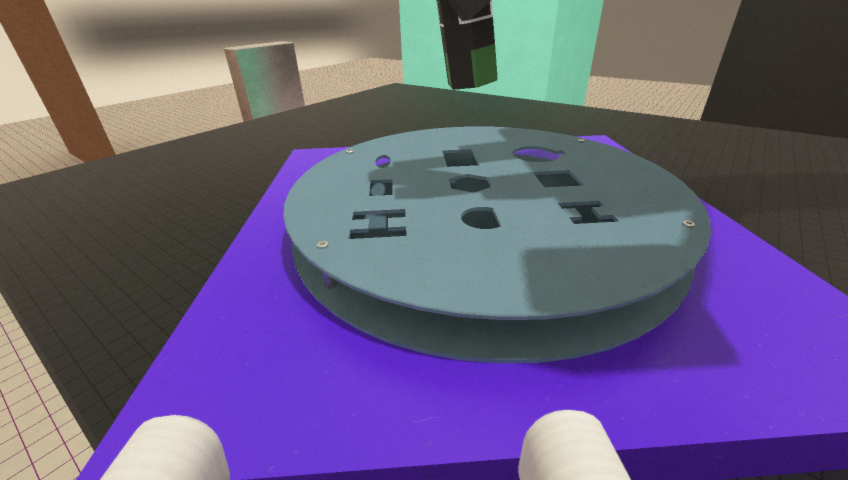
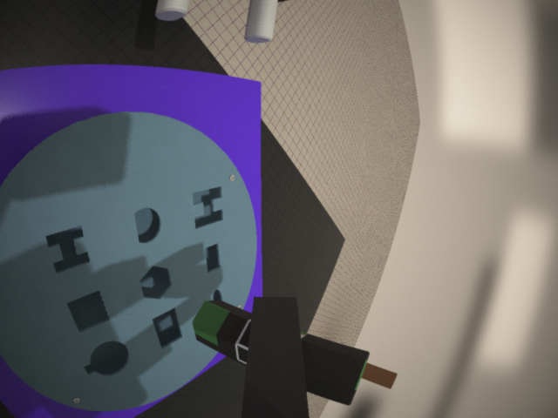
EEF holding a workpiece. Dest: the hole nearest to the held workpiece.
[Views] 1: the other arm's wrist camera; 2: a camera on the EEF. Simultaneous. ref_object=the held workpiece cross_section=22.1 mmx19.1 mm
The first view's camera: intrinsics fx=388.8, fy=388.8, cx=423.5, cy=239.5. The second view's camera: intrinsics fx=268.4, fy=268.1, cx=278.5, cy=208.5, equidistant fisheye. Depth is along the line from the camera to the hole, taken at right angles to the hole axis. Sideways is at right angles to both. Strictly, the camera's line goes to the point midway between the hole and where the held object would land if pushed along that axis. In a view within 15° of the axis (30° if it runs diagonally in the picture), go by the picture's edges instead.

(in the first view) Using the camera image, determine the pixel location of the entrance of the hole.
x=470, y=182

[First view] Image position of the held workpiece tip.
x=472, y=83

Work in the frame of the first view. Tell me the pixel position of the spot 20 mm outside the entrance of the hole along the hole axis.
x=471, y=142

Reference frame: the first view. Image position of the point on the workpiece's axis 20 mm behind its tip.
x=466, y=30

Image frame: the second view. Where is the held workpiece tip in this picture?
x=207, y=319

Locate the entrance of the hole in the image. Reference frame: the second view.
x=156, y=283

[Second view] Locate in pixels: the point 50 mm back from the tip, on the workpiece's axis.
x=309, y=362

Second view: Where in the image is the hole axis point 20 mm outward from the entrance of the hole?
x=175, y=297

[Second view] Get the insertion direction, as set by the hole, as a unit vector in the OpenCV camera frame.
[-0.80, -0.18, 0.57]

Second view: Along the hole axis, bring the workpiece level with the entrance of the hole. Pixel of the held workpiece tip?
x=157, y=282

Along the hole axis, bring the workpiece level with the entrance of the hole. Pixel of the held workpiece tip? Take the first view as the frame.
x=468, y=183

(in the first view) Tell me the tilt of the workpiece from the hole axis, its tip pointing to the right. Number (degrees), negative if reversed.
9

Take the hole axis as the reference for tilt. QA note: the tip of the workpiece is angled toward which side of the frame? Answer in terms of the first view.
Right
